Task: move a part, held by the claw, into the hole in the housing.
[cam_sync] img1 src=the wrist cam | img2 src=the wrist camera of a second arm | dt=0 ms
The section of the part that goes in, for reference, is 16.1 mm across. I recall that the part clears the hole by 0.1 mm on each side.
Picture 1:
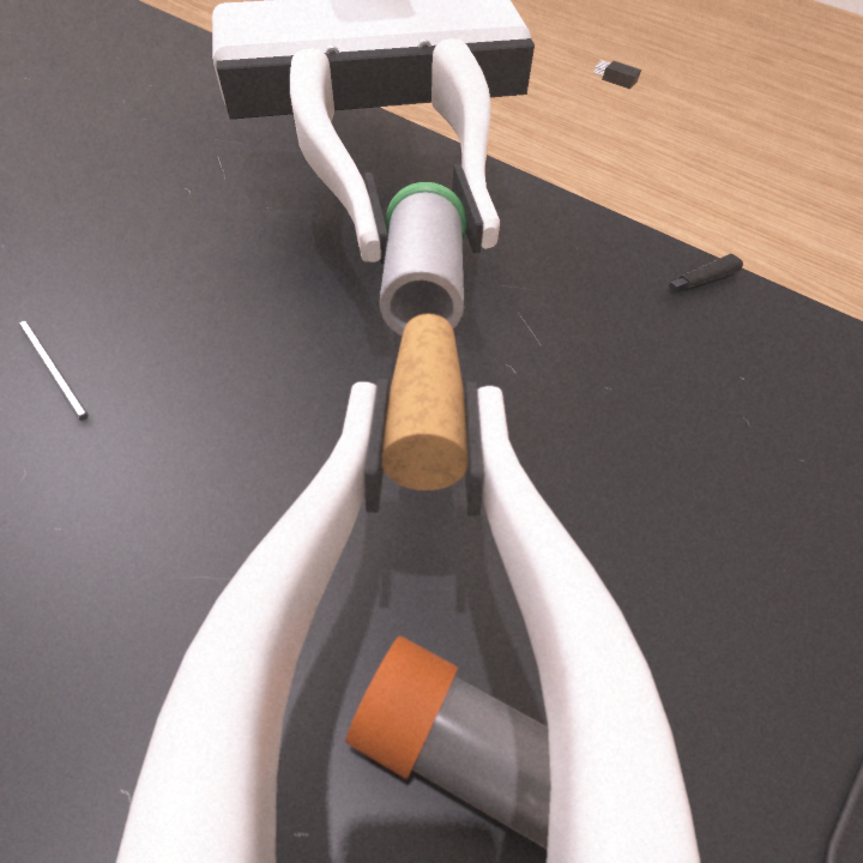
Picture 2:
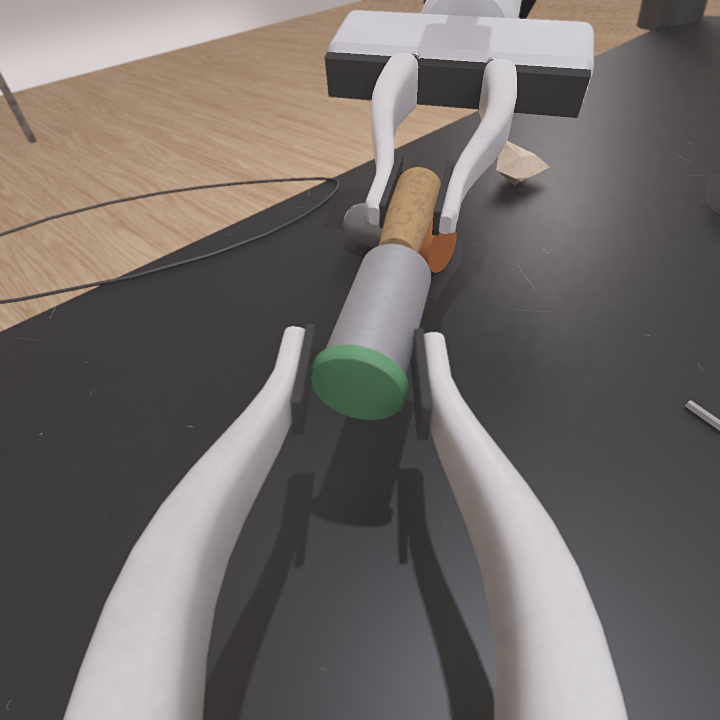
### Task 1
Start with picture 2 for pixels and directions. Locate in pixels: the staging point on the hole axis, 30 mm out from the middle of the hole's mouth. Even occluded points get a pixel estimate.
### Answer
[414, 220]
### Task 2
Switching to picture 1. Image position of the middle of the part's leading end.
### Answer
[428, 335]
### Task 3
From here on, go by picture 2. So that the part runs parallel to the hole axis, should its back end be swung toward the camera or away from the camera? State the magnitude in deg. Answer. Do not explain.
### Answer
0°
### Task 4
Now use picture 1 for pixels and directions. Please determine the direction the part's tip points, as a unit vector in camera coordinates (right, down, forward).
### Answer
[0.02, -0.72, 0.69]
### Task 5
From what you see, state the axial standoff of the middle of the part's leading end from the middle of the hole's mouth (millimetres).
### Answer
10.5 mm
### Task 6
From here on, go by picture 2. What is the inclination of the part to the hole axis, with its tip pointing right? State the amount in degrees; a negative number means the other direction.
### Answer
0
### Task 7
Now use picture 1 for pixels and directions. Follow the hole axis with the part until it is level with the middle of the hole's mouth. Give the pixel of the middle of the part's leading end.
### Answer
[429, 310]
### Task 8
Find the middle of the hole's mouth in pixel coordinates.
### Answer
[421, 307]
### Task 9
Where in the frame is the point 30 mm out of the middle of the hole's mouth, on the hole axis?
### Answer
[417, 385]
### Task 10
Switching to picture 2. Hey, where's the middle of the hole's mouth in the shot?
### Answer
[395, 273]
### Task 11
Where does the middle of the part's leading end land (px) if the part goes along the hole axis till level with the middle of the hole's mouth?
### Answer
[389, 274]
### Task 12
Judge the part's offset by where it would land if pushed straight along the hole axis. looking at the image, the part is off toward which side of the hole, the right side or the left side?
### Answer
the left side
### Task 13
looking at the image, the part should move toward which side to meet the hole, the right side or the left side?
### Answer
the right side
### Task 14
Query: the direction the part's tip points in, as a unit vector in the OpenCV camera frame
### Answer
[-0.25, 0.73, -0.64]
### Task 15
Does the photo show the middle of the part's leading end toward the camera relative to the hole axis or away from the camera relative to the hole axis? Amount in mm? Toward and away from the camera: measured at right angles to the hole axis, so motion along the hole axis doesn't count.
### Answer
Away, 1.2 mm
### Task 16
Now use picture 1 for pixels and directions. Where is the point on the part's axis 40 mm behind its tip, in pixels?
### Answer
[424, 457]
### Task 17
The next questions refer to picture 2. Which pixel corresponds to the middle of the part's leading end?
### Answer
[396, 254]
